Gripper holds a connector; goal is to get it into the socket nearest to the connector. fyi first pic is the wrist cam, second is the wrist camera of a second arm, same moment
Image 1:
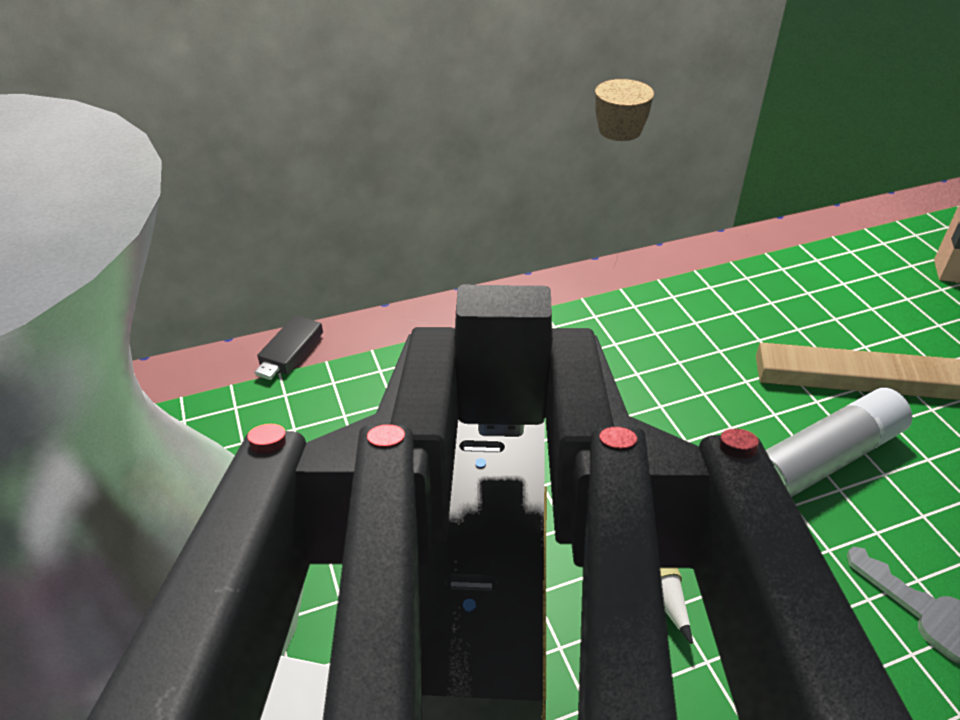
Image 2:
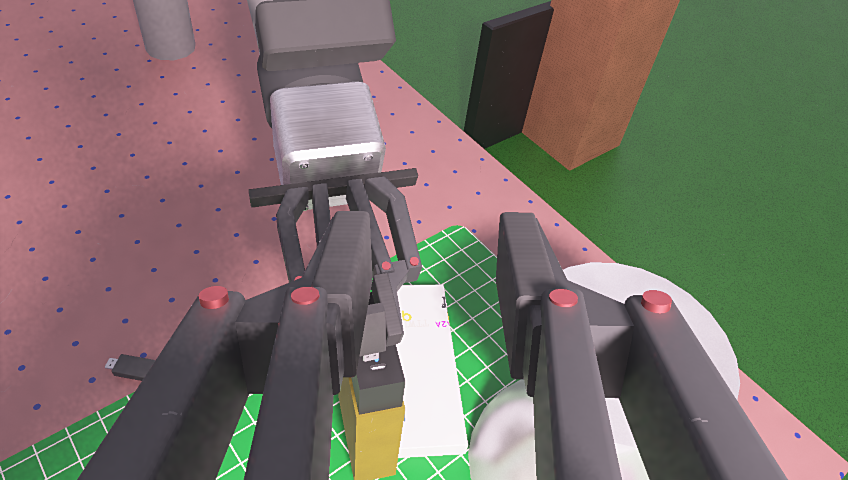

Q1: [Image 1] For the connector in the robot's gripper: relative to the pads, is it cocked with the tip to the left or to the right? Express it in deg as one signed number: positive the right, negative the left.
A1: -1

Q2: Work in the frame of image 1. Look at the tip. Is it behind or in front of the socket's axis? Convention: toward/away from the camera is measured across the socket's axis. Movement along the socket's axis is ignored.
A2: in front

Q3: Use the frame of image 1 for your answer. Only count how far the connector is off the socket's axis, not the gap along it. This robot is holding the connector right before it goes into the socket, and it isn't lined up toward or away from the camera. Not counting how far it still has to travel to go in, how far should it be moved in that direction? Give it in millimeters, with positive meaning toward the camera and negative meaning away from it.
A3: -2.0 mm

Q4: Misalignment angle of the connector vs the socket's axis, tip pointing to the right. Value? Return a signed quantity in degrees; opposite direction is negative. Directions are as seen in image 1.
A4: 0

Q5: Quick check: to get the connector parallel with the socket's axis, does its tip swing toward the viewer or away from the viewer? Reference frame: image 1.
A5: toward

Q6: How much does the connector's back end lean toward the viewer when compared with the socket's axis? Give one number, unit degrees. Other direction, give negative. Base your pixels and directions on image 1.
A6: 9
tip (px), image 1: (501, 431)
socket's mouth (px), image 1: (482, 446)
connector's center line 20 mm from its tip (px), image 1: (502, 364)
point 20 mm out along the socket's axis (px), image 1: (480, 369)
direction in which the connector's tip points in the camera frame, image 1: [0.00, 0.61, 0.80]
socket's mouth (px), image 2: (378, 366)
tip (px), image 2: (370, 358)
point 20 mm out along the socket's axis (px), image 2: (379, 345)
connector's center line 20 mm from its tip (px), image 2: (370, 331)
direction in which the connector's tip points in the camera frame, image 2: [-0.04, 0.78, 0.63]
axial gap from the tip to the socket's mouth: 6.3 mm
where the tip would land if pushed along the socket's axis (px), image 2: (370, 365)
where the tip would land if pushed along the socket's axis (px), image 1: (500, 454)
